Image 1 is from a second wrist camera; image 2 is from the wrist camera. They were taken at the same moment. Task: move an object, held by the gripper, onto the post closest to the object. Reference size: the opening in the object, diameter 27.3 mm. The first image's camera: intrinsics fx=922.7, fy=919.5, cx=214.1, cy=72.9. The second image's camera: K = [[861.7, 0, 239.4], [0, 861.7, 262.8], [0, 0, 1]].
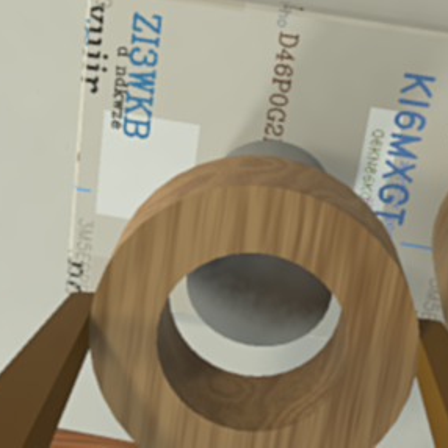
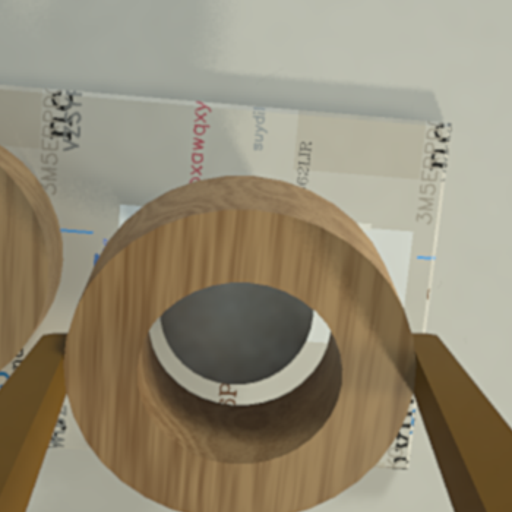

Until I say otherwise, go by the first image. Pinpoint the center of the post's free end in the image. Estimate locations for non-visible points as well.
(258, 286)

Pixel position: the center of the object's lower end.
(255, 296)

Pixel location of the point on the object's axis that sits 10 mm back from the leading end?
(253, 324)

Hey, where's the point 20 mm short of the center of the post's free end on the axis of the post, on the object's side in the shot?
(247, 365)

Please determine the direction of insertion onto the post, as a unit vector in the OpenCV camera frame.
[0.12, -0.36, 0.93]

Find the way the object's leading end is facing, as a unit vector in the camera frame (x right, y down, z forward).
[0.07, -0.18, 0.98]

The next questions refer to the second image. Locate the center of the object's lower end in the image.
(239, 325)

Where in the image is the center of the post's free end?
(237, 311)

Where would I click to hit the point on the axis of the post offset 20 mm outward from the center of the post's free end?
(242, 347)

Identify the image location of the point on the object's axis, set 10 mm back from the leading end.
(239, 356)

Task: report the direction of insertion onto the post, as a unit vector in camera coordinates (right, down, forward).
[-0.04, -0.18, 0.98]

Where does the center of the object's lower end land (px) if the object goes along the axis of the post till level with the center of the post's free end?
(238, 317)

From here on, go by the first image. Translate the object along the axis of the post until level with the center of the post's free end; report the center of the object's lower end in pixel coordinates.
(257, 280)

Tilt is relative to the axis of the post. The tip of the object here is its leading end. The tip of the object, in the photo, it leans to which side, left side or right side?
left

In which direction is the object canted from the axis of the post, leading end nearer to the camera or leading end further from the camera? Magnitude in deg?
11° further

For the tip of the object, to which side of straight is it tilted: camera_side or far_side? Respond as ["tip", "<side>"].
["tip", "far_side"]

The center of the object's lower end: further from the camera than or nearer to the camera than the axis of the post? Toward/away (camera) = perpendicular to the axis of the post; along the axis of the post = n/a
Nearer

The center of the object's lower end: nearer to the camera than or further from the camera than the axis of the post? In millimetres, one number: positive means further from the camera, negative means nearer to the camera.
-1
